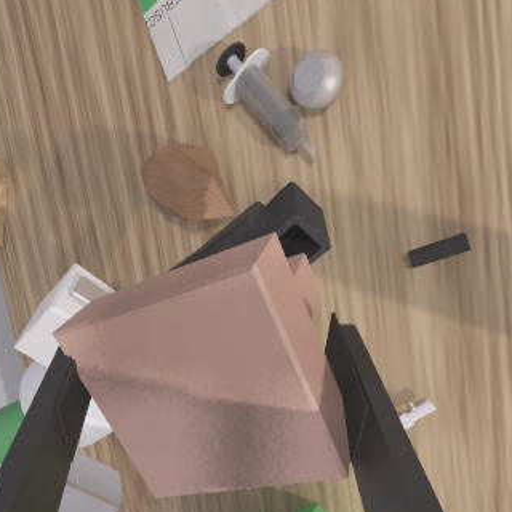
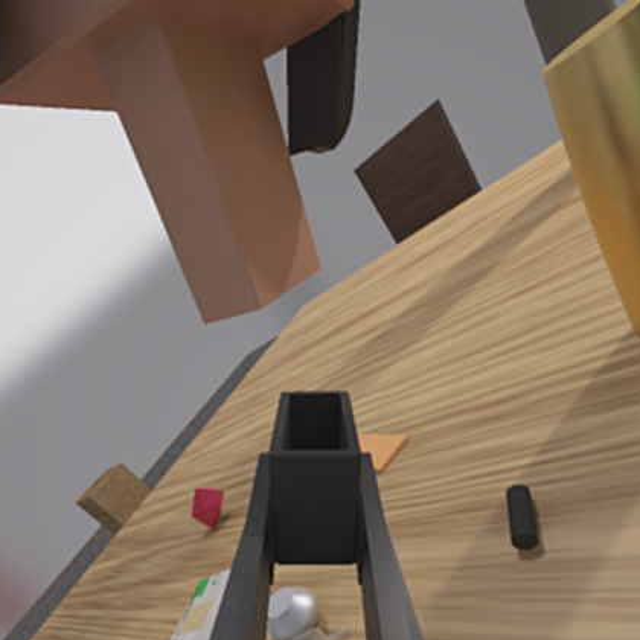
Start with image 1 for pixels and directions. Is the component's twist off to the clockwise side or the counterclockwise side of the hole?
clockwise
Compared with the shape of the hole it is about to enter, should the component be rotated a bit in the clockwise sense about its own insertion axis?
No
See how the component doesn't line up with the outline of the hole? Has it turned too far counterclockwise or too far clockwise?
clockwise
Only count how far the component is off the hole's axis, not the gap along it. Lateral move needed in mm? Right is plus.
5.1 mm
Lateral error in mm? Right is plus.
-5.1 mm
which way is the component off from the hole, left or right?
left
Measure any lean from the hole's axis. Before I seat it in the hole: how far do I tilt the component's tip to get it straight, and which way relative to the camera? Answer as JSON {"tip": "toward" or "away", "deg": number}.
{"tip": "toward", "deg": 11.4}
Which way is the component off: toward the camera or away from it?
Toward the camera, 10.8 mm.
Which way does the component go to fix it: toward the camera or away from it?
Away from the camera, 10.8 mm.
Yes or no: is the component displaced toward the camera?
Yes
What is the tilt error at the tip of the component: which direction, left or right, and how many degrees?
Right, 12.5°
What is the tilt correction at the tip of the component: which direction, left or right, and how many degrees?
Left, 12.5°
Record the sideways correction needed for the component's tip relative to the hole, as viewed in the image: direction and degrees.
Left, 12.5°
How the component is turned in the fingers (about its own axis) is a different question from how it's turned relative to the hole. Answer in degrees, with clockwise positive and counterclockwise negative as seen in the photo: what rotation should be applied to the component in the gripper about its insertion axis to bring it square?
+26.2°
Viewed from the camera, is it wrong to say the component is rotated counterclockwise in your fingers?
No
